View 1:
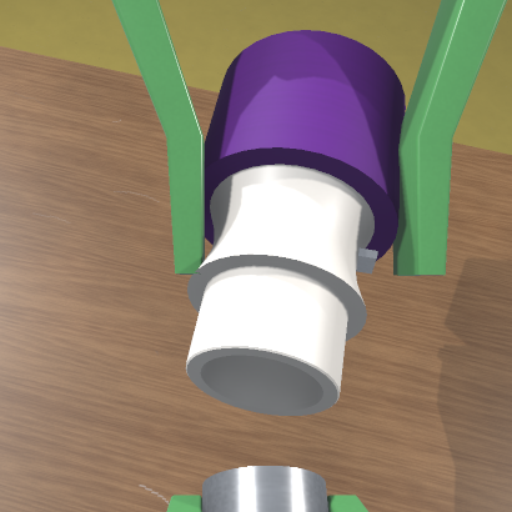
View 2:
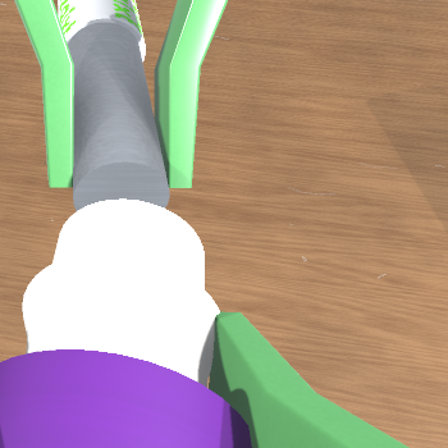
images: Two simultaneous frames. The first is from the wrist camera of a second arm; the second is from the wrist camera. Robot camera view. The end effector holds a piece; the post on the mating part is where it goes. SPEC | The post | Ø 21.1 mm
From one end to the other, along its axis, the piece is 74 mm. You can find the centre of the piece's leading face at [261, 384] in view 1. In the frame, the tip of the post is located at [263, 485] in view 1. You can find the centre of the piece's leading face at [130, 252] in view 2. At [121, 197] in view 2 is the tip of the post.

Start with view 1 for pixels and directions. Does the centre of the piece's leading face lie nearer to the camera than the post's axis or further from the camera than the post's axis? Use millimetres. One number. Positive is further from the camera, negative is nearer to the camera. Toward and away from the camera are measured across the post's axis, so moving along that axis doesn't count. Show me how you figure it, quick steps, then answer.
View 1: leading end at [261, 384], post at [263, 485]
View 2: leading end at [130, 252], post at [121, 197]
Let g be the gap along the axis, d the offset away from view 1's camera, and s the offset to the right in view 1
s ≈ 0.3 mm
In view 1 it looks 17.4 mm out along the axis: 0.96 g - 0.29 d = 17.4
In view 2 it looks 10.7 mm out along the axis: 0.72 g + 0.67 d - 0.18 s = 10.7
Solving: g = 17.3 mm, d = -2.6 mm
Answer: -2.6
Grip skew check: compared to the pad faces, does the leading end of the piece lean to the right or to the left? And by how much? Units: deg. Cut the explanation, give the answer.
Left, 11°
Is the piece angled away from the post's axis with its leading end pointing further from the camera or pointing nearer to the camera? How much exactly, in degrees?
Further, 1°
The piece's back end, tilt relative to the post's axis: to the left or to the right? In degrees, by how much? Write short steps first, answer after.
Leading end at [261, 384]
50 mm back along its center line: [297, 179]
If it were straight, that would be at [252, 179]
The difference has a component of 45.4 px to the right
At about 4.41 px/mm, that's 45.4 / 4.41 = 10.3 mm
Its back end leans asin(10.3 / 50) = 12° that way, so its leading end points to the left
Answer: Right, 12°
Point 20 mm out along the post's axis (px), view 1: [259, 377]
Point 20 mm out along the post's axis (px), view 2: [130, 272]
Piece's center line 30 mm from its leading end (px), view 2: [111, 393]
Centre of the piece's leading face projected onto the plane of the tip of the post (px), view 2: [121, 189]
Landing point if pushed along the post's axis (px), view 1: [265, 481]
